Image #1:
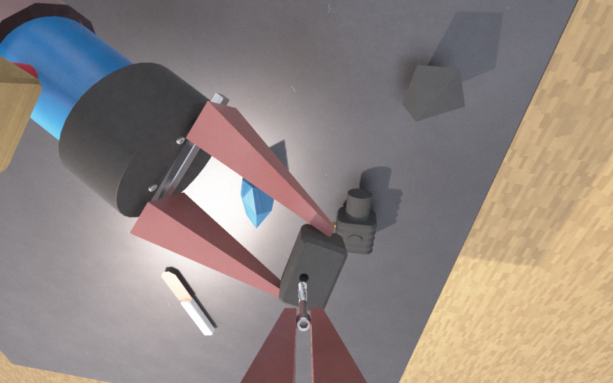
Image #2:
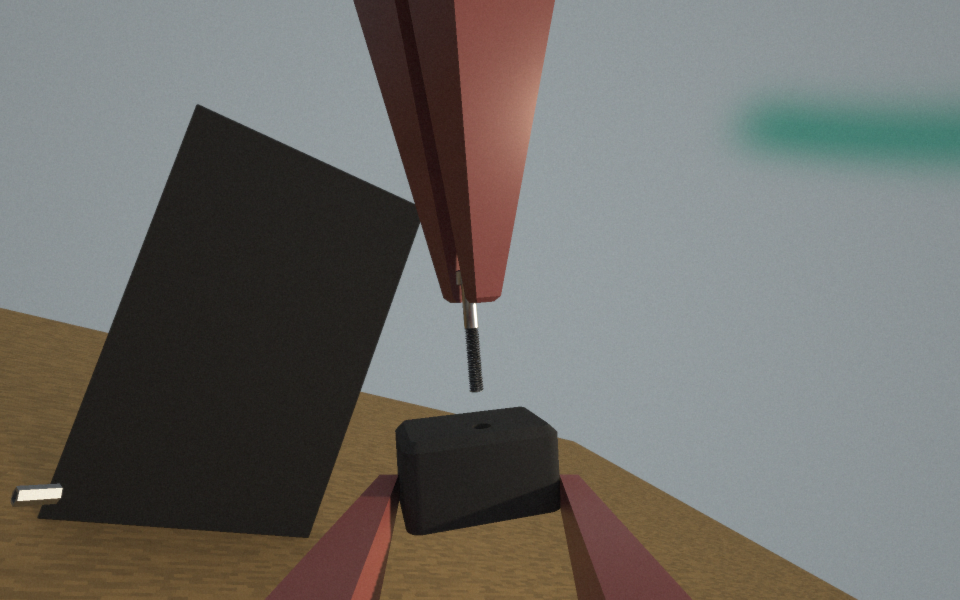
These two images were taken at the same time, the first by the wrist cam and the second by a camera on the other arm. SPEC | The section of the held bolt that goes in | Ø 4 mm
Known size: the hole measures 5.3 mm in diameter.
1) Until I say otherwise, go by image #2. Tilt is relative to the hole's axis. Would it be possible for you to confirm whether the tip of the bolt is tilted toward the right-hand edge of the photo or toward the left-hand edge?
It is tilted toward the right-hand edge.
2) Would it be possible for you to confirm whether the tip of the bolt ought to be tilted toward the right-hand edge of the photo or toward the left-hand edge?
It ought to be tilted toward the left-hand edge.
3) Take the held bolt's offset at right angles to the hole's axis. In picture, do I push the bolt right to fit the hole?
Yes
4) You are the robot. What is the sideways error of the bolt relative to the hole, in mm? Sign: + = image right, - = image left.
-1 mm
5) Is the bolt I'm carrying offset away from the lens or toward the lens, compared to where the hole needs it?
It's offset toward the lens.
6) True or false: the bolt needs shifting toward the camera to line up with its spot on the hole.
False
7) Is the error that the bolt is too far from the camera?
No
